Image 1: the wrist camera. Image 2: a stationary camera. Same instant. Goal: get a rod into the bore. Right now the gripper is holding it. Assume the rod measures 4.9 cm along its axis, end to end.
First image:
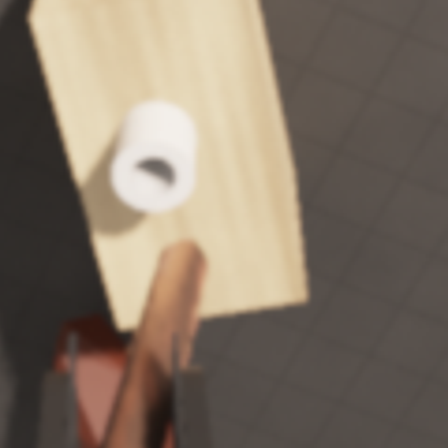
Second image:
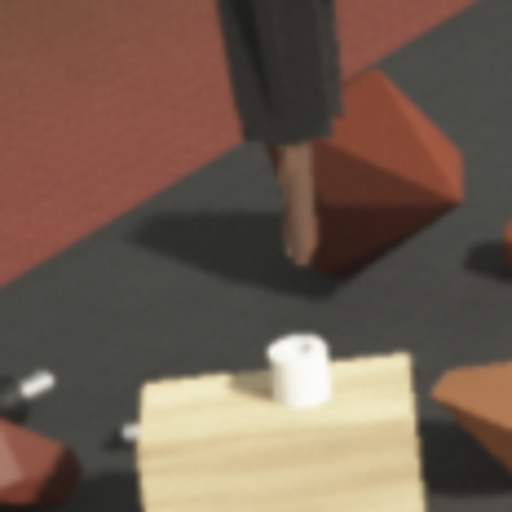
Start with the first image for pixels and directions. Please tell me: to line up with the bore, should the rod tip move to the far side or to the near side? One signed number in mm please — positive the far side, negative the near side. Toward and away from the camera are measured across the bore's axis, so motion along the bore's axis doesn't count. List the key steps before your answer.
The first image: tip at [188, 245], bore at [153, 176]
The second image: tip at [301, 263], bore at [296, 349]
Let g be the gap along the axis, d the offset away from the first image's camera, and s the offset to the right in the first image
s ≈ 5.0 mm
In the first image it looks 8.1 mm out along the axis: 0.55 g + 0.83 d - 0.02 s = 8.1
In the second image it looks 17.2 mm out along the axis: 0.91 g + 0.13 d - 0.41 s = 17.2
Solving: g = 21.8 mm, d = -4.6 mm
Answer: 4.6
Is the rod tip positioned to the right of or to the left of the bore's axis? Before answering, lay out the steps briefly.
Tip at [188, 245], bore at [153, 176]
Gap along the axis ≈ 21.9 mm
Pushed straight in, it lands at [190, 149]
Its miss has a component of 36.0 px right
Scale that way ≈ 7.13 px/mm
Offset = 36.0 / 7.13 = 5.0 mm
Answer: right
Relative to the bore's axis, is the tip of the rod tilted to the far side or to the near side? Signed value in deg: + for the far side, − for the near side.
0
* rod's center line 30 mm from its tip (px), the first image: [140, 417]
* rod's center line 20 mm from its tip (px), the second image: [296, 168]
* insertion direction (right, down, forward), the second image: [0.06, 0.96, 0.27]
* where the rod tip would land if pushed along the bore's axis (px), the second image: [312, 360]
